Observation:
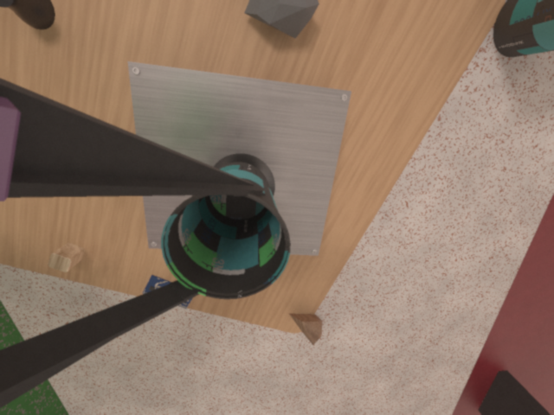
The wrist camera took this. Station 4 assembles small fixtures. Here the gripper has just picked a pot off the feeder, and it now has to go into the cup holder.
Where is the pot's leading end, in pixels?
(239, 192)

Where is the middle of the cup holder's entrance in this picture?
(241, 187)

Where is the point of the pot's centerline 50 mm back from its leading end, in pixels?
(234, 215)

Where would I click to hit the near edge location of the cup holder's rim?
(248, 154)

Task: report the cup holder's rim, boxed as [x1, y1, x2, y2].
[207, 153, 275, 217]

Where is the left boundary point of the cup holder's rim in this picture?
(207, 180)

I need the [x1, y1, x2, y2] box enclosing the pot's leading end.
[208, 162, 269, 219]

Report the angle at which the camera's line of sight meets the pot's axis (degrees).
19 degrees

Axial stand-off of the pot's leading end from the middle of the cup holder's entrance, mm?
Unclear at this size: about 0 to 14 mm. A closer look would settle it.

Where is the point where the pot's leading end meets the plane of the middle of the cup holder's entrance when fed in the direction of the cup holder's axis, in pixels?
(239, 190)

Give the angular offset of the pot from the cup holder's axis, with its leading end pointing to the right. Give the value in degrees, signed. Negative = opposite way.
0

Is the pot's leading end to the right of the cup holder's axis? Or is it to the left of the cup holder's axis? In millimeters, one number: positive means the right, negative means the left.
-1.2

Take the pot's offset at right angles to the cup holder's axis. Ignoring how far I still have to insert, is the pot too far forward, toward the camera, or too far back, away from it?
It's too far back.
